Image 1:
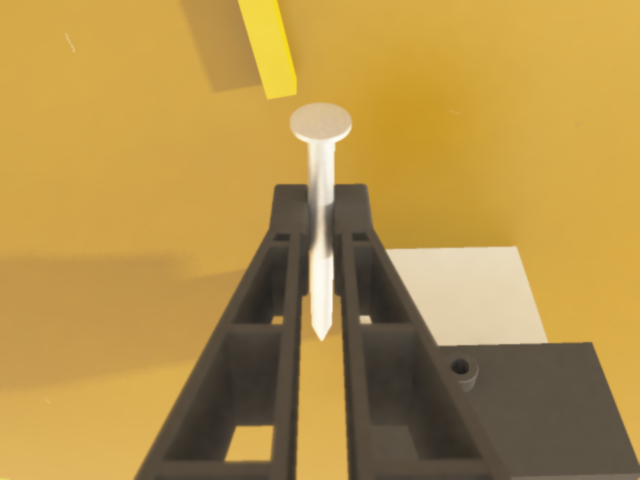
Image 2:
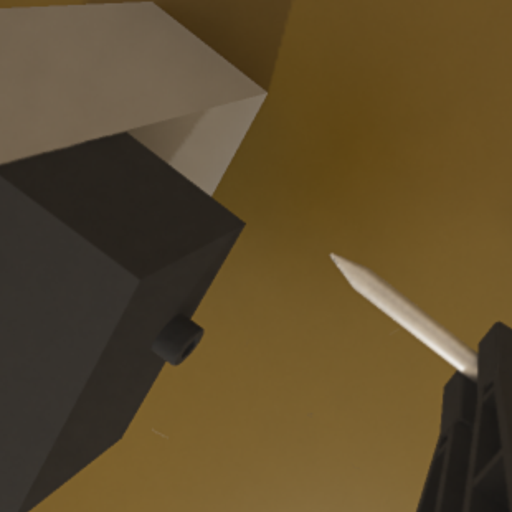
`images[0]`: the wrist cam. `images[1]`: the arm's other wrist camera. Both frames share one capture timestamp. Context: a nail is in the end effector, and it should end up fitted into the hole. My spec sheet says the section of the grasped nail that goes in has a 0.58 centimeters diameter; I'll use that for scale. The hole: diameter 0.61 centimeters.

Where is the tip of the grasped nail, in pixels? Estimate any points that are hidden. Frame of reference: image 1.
(321, 339)
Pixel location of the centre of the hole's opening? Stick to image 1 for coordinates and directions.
(459, 366)
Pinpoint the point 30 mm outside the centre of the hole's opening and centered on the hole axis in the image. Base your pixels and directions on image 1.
(476, 308)
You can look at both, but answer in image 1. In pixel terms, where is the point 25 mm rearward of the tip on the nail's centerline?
(321, 286)
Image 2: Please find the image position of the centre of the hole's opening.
(189, 348)
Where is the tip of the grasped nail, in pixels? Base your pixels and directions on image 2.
(331, 254)
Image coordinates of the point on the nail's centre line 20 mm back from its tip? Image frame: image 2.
(401, 309)
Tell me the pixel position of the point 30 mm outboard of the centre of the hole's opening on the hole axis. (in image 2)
(289, 421)
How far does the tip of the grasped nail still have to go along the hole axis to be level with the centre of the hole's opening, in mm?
16.2 mm
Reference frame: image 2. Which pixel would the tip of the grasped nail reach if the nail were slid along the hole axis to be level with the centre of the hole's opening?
(272, 209)
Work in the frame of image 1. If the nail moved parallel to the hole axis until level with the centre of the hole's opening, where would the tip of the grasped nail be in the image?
(321, 369)
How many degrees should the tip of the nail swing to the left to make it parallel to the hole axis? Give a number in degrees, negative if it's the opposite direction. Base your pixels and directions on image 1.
0
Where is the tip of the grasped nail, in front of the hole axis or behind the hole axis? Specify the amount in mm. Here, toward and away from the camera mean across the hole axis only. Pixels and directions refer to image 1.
In front, 9.4 mm
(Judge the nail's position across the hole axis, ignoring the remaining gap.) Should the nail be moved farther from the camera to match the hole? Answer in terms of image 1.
Yes
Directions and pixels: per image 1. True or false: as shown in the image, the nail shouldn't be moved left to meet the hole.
True
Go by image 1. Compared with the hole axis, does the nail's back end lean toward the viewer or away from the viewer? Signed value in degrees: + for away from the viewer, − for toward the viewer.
-1
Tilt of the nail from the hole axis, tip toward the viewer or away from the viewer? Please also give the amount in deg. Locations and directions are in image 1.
Away, 1 deg
